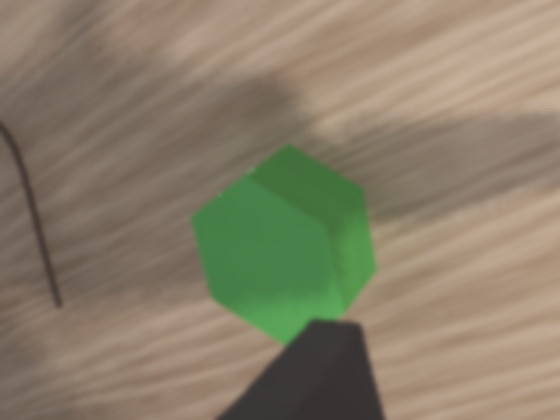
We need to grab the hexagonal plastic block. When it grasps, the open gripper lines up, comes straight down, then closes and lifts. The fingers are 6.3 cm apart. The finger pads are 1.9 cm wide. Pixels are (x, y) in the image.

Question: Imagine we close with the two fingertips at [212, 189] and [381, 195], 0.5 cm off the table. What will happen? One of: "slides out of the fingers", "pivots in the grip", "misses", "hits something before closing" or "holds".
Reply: holds
